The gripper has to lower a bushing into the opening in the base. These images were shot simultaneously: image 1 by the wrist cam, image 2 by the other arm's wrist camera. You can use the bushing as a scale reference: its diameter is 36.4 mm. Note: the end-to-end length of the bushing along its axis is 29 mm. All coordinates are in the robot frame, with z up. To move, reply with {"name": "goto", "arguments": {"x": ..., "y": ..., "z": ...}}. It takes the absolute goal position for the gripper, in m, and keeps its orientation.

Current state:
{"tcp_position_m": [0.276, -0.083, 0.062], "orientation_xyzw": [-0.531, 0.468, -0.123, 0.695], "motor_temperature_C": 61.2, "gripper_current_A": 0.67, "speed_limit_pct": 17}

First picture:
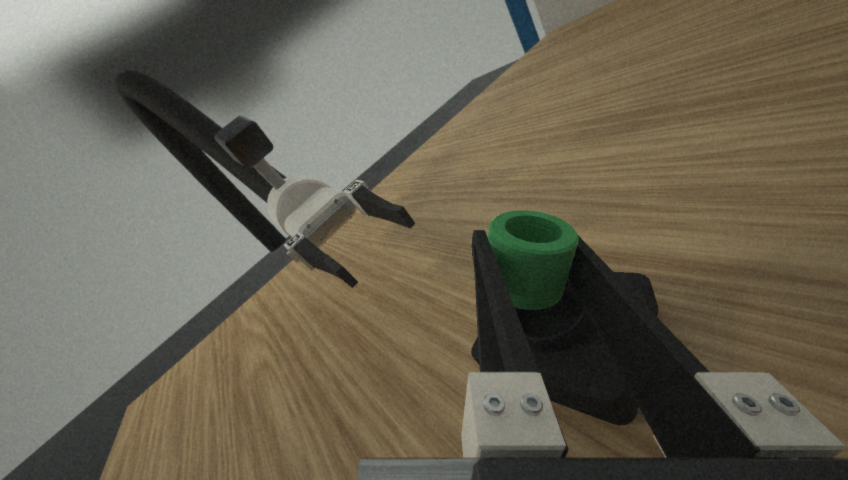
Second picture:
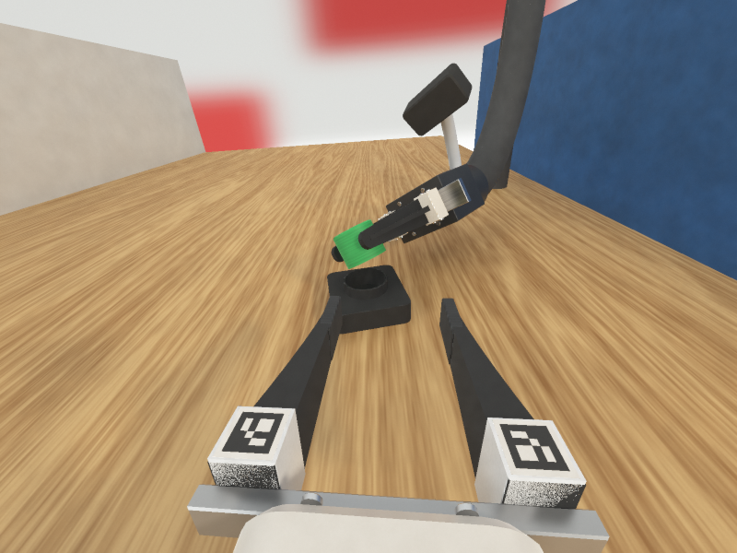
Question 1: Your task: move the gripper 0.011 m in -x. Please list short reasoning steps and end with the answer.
Now at [0.276, -0.083, 0.062]
Move by [-0.011, 0.000, 0.000]
x: 0.276 - 0.011 = 0.265
y: -0.083 + 0.000 = -0.083
z: 0.062 + 0.000 = 0.062
Answer: {"name": "goto", "arguments": {"x": 0.265, "y": -0.083, "z": 0.062}}
